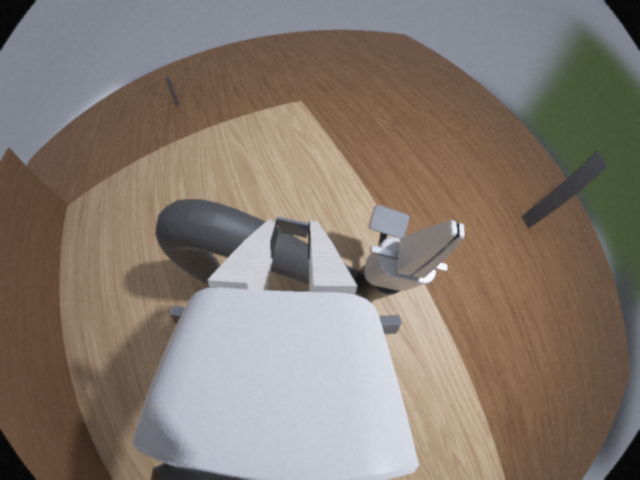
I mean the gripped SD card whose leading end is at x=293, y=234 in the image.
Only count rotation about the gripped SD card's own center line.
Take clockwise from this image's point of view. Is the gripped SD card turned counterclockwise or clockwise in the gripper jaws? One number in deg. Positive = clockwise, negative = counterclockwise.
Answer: 11

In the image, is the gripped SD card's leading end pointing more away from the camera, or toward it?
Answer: away
